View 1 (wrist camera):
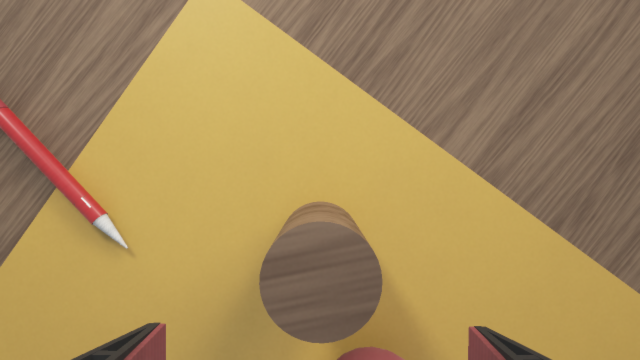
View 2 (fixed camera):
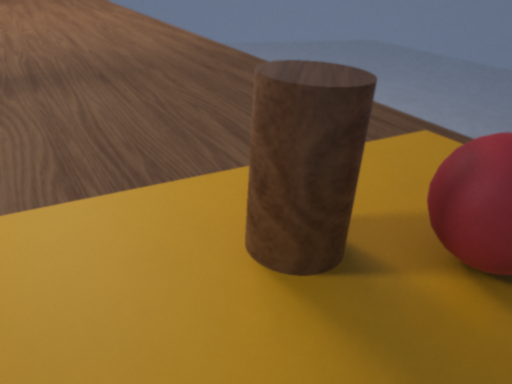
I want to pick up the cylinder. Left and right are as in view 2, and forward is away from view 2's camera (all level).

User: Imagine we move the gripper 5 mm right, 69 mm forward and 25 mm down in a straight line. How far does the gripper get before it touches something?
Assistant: All the way
